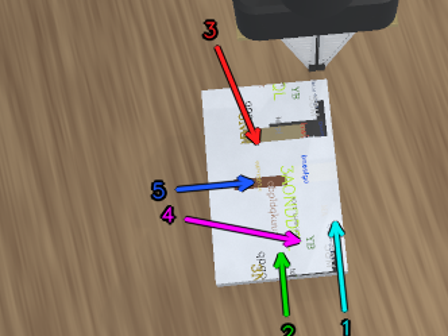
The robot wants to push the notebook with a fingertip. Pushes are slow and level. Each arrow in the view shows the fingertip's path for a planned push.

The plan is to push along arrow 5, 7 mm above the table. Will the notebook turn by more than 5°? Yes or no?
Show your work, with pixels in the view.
The push goes from (177, 189) to (251, 182).
In the view, it goes mostly right.
The center of mass is at (273, 180).
The push's line passes through the center of mass.
Pushing right, through the center of mass, slides it with almost no turn.
Answer: No
